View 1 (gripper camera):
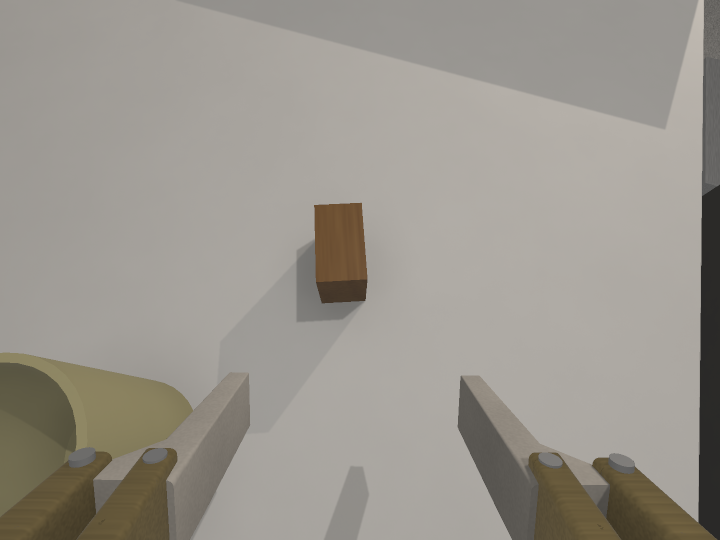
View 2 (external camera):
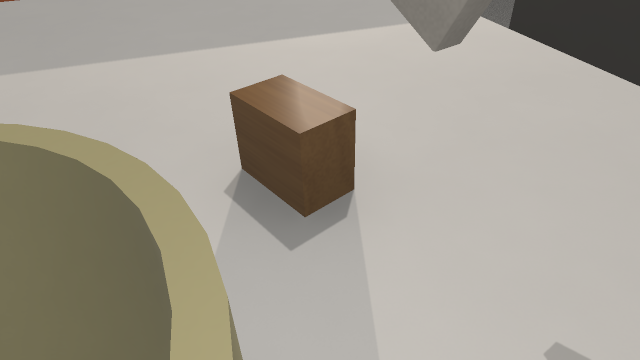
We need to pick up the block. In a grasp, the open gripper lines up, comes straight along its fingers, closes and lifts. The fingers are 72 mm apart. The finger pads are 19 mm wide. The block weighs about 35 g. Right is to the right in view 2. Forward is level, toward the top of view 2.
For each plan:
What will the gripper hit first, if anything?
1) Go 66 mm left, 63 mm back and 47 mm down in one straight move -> The mug
